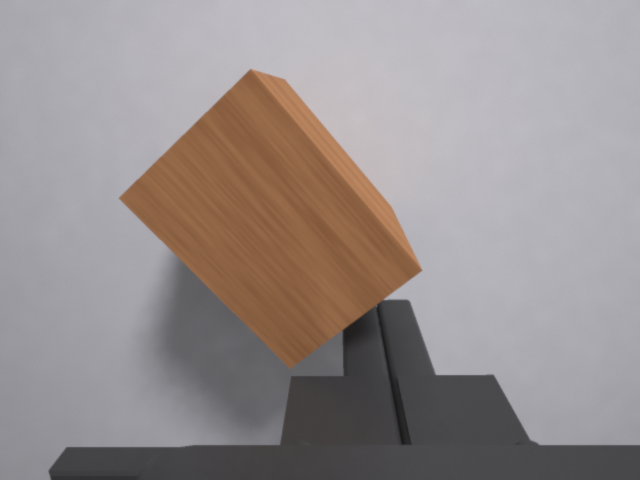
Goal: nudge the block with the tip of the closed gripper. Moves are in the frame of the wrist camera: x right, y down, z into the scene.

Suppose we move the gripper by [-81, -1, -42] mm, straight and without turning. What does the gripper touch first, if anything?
The block
